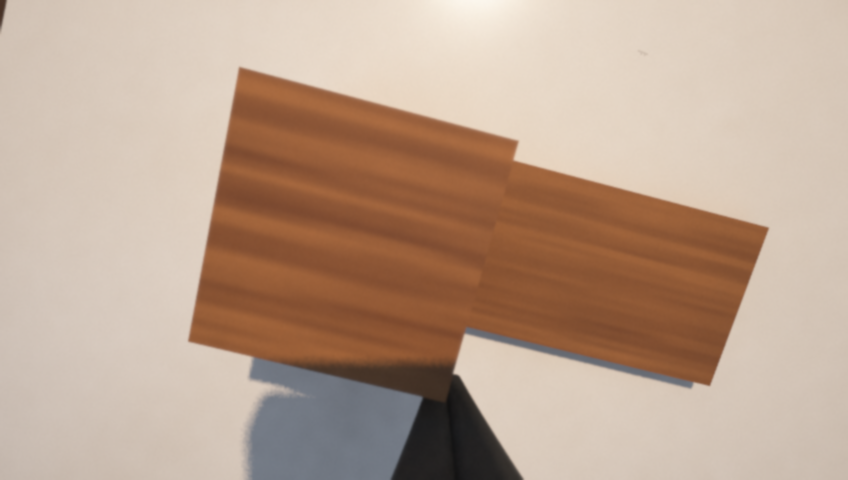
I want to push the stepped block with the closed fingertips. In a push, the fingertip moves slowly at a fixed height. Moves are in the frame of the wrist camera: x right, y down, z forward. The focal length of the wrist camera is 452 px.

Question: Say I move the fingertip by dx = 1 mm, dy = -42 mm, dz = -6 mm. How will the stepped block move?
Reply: It slides, and turns counterclockwise by about 10° (seen from above).

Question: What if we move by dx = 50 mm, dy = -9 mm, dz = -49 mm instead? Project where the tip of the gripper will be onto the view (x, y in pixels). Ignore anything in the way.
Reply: (730, 438)

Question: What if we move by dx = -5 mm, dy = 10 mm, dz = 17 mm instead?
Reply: (428, 409)

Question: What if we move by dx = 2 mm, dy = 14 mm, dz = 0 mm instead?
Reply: (451, 445)

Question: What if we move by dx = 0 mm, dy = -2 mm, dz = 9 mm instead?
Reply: (443, 379)

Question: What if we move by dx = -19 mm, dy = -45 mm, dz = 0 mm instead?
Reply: (380, 241)
